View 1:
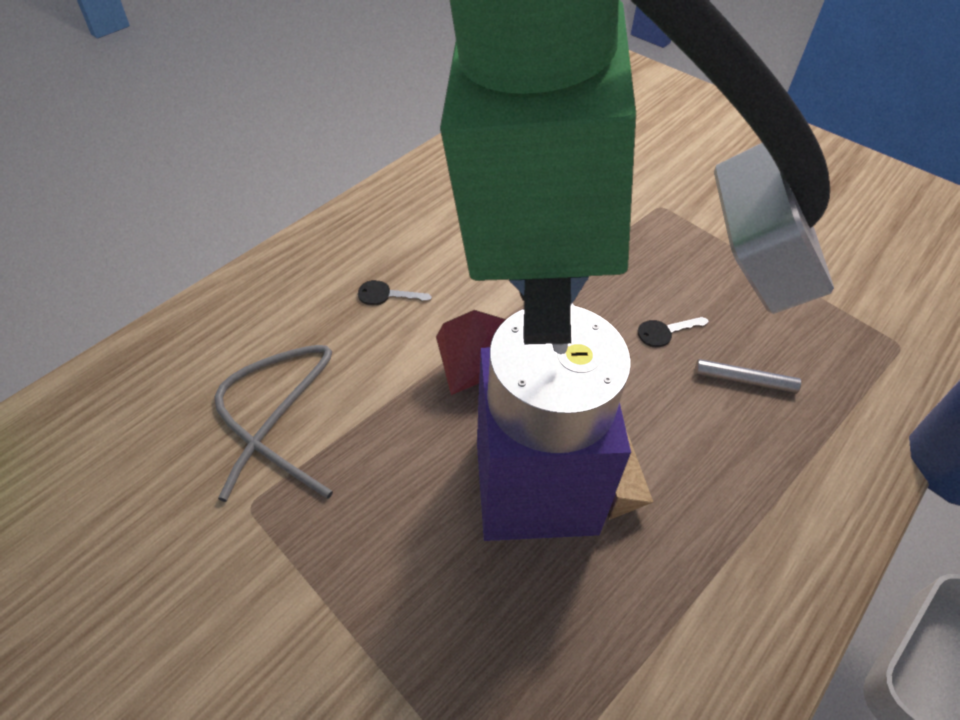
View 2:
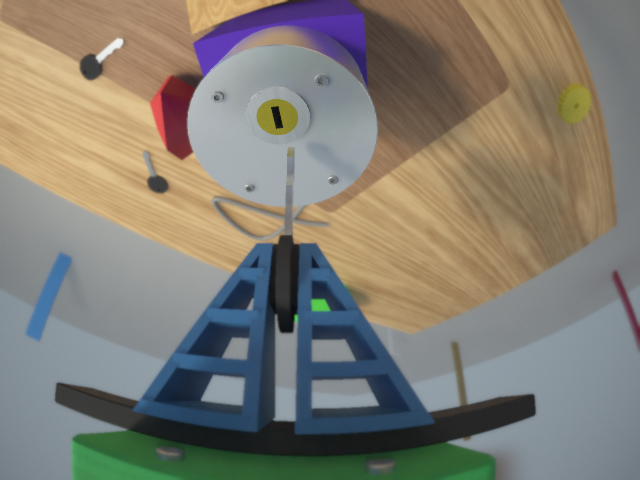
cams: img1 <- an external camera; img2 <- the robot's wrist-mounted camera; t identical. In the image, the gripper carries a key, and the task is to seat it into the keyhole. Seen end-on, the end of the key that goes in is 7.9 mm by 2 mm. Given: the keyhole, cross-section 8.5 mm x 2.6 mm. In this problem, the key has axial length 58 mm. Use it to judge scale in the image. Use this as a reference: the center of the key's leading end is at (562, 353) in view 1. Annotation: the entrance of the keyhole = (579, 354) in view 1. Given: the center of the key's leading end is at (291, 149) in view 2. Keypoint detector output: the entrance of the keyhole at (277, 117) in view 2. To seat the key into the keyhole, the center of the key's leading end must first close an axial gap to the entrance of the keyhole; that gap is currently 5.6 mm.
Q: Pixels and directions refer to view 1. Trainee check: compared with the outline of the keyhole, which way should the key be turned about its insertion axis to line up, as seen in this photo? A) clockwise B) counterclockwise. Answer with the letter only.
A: B
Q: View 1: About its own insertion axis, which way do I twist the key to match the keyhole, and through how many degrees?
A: Counterclockwise, through 8 degrees.
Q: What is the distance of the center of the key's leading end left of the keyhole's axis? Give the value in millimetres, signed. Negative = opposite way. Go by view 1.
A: +8.3
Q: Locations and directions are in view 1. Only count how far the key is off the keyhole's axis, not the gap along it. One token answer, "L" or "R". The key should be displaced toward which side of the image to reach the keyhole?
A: R
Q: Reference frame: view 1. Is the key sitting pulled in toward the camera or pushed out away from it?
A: Pulled in toward the camera, 6.3 mm.
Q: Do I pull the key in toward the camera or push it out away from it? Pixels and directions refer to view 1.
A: Push it out away from the camera, 6.3 mm.
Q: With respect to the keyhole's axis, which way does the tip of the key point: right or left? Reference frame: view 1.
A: Right
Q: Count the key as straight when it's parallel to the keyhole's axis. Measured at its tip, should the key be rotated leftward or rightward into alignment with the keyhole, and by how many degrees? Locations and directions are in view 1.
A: Leftward, 14°
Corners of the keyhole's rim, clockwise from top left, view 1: (570, 352), (587, 351), (588, 355), (571, 356)
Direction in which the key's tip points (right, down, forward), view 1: [0.22, 0.60, 0.77]
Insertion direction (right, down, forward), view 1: [-0.03, 0.63, 0.78]
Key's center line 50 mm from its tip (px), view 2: (286, 300)
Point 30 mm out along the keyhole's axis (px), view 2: (264, 173)
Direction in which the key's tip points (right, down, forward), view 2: [-0.01, -0.91, 0.41]
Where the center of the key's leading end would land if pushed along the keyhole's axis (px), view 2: (292, 140)
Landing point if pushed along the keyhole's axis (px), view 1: (560, 360)
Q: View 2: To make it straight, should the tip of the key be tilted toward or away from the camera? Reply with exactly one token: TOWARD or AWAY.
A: AWAY
